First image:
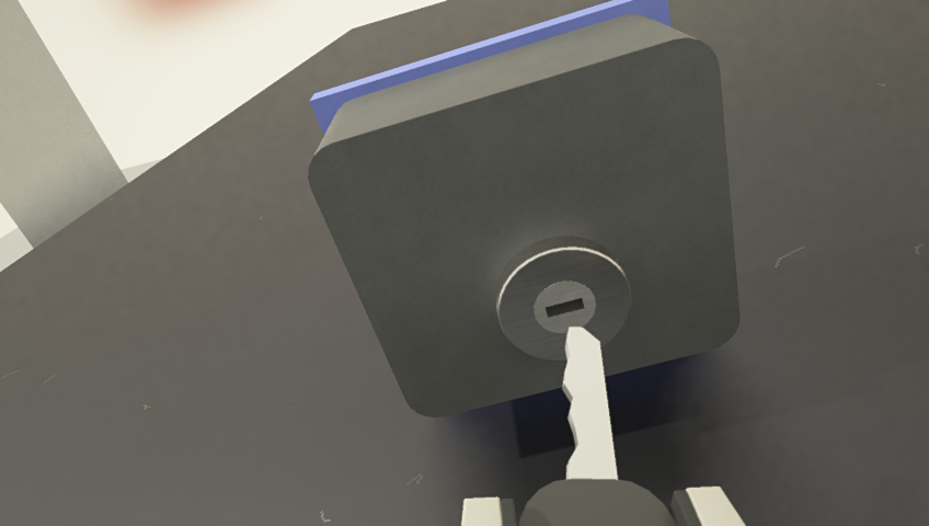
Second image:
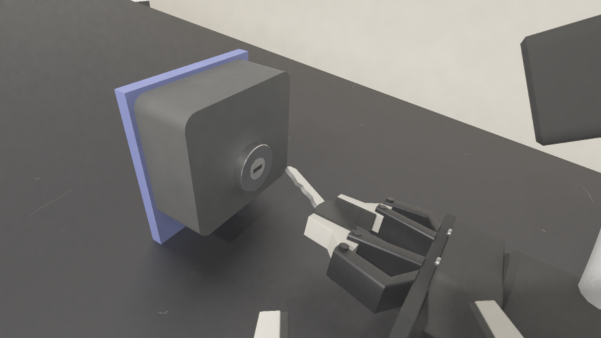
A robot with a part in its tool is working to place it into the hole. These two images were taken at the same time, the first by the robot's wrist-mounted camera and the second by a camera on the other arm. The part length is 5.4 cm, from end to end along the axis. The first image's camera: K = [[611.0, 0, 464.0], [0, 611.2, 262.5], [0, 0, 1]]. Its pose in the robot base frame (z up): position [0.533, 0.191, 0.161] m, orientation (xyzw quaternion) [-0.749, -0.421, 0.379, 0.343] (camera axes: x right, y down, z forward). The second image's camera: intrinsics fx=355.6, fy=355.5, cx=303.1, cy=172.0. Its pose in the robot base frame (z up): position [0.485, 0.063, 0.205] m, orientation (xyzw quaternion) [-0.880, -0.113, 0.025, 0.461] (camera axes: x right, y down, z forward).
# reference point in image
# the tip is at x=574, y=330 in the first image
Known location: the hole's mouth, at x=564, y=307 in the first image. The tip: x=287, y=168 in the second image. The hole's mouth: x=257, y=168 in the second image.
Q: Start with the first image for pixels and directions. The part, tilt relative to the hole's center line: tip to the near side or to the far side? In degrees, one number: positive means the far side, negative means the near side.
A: -24
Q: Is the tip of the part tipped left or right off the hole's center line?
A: Right
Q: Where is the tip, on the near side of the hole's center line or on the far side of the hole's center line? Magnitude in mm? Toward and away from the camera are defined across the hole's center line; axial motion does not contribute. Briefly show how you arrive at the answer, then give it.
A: The first image: tip at x=574, y=330, hole at x=564, y=307
The second image: tip at x=287, y=168, hole at x=257, y=168
Let g be the gap along the axis, d the offset away from the first image's camera, and s the offset to the right in the first image
s ≈ 0.4 mm
In the first image it looks 4.8 mm out along the axis: 0.58 g + 0.82 d = 4.8
In the second image it looks 15.4 mm out along the axis: 0.86 g + 0.37 d + 0.36 s = 15.4
Solving: g = 21.9 mm, d = -9.6 mm
=> Near side, 9.6 mm
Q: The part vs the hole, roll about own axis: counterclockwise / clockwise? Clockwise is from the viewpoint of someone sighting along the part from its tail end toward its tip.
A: Clockwise
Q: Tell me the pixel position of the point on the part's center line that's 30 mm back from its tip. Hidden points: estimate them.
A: x=591, y=492
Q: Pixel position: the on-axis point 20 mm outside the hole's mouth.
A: x=583, y=362
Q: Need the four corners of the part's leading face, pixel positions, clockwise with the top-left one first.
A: x=569, y=327, x=582, y=327, x=580, y=334, x=567, y=334
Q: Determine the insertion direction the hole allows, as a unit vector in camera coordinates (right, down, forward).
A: [-0.04, -0.49, 0.87]
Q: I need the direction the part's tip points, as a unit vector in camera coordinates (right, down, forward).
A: [0.01, -0.82, 0.57]
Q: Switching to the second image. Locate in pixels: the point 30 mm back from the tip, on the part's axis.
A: x=321, y=206
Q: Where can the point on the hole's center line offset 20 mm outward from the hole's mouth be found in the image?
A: x=284, y=180
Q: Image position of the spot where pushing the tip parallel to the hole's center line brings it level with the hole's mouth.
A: x=257, y=155
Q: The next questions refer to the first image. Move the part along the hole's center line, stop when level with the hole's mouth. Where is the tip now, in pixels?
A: x=555, y=273
